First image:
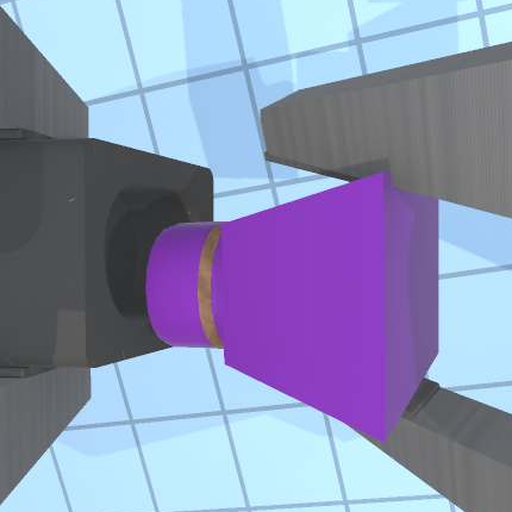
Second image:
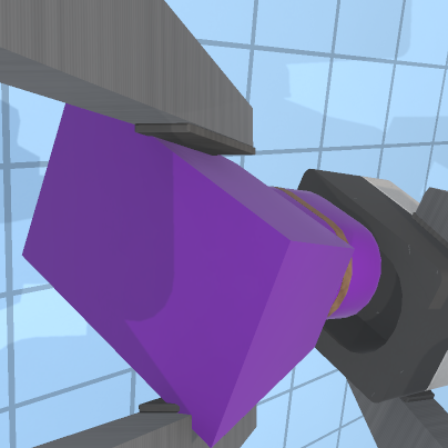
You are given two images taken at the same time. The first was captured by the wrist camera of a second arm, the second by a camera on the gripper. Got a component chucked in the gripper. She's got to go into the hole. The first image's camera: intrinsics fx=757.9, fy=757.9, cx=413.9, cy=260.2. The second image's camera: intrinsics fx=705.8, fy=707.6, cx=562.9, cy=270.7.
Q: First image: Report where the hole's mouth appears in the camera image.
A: [160, 252]
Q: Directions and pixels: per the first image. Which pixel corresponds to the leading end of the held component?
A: [189, 281]
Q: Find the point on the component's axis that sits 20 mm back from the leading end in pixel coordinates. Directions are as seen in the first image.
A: [304, 282]
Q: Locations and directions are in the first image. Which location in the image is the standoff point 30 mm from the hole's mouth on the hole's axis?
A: [339, 252]
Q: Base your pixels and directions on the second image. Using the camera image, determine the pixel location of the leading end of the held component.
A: [327, 253]
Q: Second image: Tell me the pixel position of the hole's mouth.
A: [341, 282]
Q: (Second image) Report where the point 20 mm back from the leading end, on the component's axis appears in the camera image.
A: [242, 251]
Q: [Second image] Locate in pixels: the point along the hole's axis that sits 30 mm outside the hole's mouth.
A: [209, 287]
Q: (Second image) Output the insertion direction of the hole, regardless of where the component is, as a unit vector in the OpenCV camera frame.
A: [0.47, -0.01, 0.88]
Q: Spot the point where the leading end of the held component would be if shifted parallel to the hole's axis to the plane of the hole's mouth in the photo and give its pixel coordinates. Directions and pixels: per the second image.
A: [339, 253]
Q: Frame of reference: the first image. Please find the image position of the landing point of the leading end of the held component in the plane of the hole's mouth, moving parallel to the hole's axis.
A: [171, 281]
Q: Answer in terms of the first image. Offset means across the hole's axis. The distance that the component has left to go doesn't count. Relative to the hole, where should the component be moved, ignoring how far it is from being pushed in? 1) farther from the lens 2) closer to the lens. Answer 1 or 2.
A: 2
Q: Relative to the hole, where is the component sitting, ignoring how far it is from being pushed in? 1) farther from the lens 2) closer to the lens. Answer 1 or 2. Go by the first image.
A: 1
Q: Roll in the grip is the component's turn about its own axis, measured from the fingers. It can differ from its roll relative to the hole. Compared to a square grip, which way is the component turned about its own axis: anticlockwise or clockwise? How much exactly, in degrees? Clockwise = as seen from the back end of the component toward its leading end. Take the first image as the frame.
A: Clockwise, 29.2°
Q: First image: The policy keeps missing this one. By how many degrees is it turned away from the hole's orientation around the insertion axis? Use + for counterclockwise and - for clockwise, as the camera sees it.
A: 3.5°
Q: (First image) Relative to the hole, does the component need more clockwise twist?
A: Yes.
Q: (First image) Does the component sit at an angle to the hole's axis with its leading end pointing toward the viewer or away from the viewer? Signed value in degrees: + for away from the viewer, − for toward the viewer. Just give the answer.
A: 0.1
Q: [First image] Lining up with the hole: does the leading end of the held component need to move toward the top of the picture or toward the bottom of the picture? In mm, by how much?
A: Up, 4.7 mm
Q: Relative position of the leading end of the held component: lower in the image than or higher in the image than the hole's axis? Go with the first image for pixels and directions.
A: Lower
